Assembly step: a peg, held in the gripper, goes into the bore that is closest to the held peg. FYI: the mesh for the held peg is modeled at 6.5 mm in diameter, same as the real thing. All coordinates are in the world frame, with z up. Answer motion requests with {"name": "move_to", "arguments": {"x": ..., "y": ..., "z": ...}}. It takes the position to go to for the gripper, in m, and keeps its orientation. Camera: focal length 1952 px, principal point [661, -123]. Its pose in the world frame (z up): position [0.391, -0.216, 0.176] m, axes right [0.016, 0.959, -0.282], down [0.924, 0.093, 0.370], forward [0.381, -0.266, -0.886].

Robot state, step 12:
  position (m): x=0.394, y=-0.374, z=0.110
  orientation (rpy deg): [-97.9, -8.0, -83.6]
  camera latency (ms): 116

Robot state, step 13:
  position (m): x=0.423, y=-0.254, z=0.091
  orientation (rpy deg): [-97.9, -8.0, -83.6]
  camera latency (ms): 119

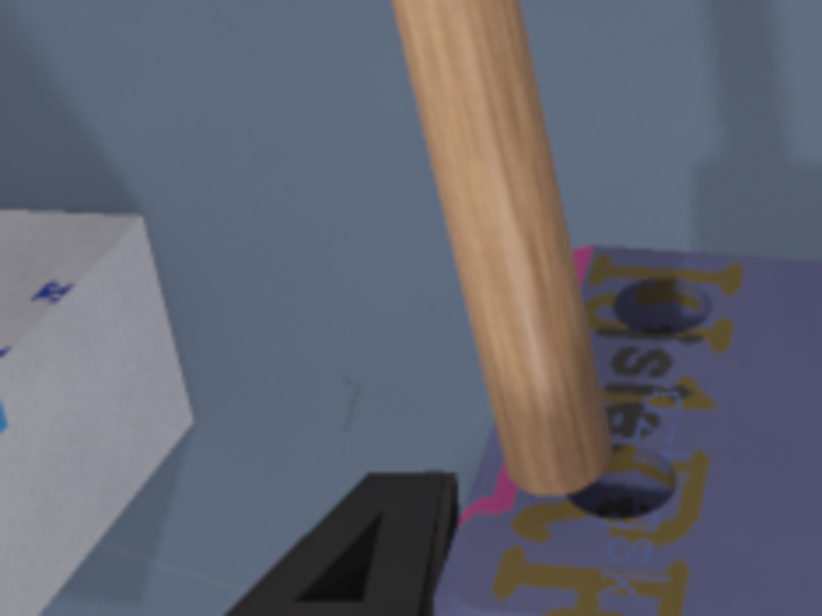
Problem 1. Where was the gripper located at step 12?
x=0.394, y=-0.374, z=0.110
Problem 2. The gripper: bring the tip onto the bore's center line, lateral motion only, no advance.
{"name": "move_to", "arguments": {"x": 0.423, "y": -0.251, "z": 0.089}}
